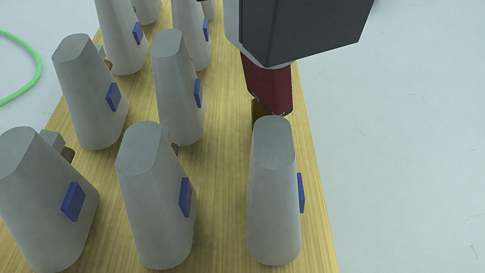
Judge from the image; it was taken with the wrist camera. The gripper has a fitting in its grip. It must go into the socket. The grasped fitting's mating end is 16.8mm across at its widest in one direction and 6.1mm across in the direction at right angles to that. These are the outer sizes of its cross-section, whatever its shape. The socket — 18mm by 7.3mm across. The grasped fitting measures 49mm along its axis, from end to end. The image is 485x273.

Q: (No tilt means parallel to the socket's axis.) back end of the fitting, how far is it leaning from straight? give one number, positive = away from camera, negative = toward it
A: -6°
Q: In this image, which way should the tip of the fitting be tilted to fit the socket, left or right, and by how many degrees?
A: Left, 5 degrees
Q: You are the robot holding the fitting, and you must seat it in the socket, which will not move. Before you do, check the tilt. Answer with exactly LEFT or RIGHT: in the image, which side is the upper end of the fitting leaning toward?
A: LEFT
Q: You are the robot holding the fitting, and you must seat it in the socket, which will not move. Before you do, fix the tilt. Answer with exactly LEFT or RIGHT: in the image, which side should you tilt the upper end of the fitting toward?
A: RIGHT
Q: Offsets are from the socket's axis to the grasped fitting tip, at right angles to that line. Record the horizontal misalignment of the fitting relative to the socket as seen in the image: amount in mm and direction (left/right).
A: 1.6 mm right
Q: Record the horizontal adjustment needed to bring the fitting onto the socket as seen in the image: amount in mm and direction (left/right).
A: 1.6 mm left
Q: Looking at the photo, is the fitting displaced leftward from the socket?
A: No
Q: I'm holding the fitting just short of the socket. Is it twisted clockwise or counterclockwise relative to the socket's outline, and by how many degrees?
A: Counterclockwise, 32 degrees.
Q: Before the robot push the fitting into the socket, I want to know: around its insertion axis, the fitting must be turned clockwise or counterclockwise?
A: Clockwise
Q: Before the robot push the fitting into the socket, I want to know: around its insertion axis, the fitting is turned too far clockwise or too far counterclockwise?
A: Too far counterclockwise
